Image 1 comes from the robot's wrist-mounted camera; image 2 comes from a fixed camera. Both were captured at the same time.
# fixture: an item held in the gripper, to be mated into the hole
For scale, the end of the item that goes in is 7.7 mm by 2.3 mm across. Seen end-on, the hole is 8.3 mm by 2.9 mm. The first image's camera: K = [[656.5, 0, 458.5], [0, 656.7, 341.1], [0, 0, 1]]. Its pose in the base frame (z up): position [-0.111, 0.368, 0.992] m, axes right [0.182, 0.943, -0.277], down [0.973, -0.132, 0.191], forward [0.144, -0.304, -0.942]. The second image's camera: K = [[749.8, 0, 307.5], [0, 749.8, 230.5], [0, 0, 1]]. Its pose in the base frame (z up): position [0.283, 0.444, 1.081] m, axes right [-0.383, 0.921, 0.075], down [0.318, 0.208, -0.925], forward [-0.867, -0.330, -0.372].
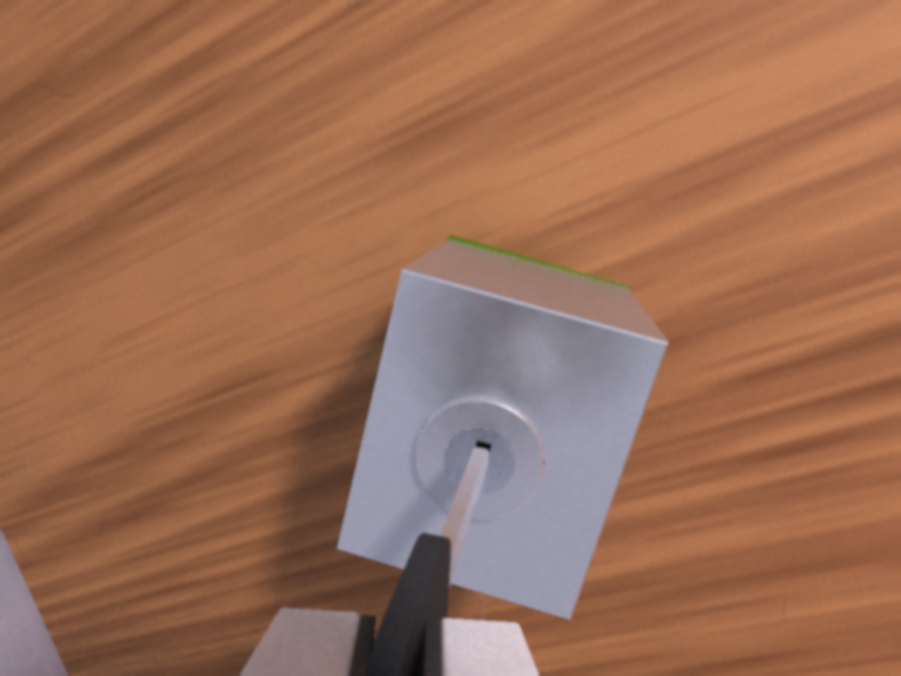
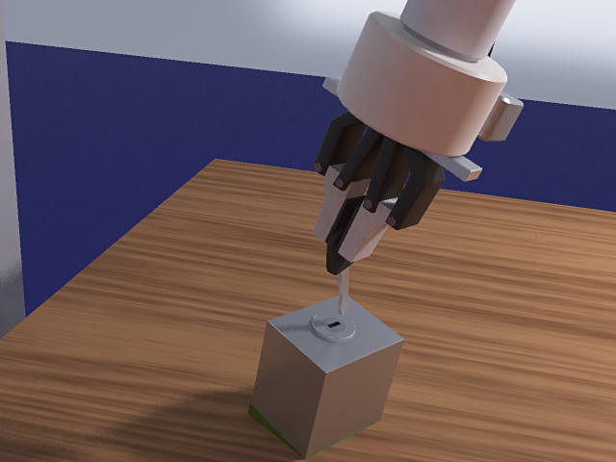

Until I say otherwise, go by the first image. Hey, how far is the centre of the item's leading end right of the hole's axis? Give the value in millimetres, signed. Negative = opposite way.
0.4
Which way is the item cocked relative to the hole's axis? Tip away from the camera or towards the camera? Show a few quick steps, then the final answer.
Tip at (482, 457)
30 mm back along its center line: (440, 577)
If it were straight, that would be at (461, 547)
The difference has a component of 36.1 px away from the camera
At about 6.46 px/mm, that's 36.1 / 6.46 = 5.6 mm
Its back end leans asin(5.6 / 30) = 11° that way, so its tip points towards the camera
=> Towards
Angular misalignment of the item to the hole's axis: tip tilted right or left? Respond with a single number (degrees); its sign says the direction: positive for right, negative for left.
4
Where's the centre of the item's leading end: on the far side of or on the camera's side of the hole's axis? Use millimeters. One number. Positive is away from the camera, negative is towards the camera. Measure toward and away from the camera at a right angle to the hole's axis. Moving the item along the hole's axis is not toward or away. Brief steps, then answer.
The first image: tip at (482, 457), hole at (478, 461)
The second image: tip at (341, 313), hole at (334, 324)
Let g be the gap along the axis, d the offset away from the first image's camera, and s the offset to the right in the first image
s ≈ 0.4 mm
In the first image it looks -0.9 mm out along the axis: 0.42 g + 0.91 d = -0.9
In the second image it looks 7.0 mm out along the axis: 0.82 g - 0.46 d - 0.34 s = 7.0
Solving: g = 6.5 mm, d = -4.0 mm
=> -4.0
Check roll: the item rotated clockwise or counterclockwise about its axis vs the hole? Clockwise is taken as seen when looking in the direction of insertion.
Counterclockwise
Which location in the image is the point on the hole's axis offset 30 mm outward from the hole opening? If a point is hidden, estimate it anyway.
(458, 546)
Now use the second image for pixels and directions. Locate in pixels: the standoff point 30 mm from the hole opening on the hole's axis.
(344, 280)
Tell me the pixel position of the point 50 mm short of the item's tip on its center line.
(344, 239)
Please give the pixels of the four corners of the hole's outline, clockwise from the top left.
(326, 325), (337, 321), (341, 324), (330, 328)
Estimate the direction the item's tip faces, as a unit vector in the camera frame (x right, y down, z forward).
[0.00, 0.83, 0.55]
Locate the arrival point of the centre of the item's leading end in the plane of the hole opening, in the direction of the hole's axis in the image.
(339, 323)
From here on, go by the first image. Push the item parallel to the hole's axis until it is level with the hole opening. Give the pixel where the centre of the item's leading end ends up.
(485, 443)
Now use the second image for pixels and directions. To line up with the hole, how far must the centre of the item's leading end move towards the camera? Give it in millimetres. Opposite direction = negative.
2.9
